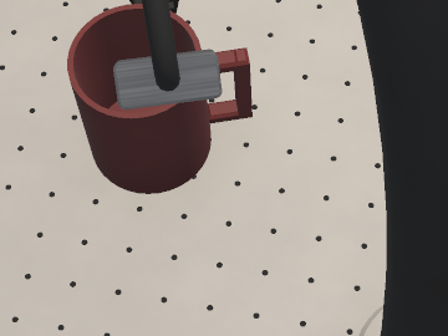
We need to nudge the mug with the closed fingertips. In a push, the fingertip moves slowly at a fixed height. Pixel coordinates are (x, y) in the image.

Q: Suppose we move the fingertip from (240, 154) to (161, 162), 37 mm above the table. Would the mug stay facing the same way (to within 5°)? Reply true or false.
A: false

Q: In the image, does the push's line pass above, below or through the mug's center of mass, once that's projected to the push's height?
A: Below it
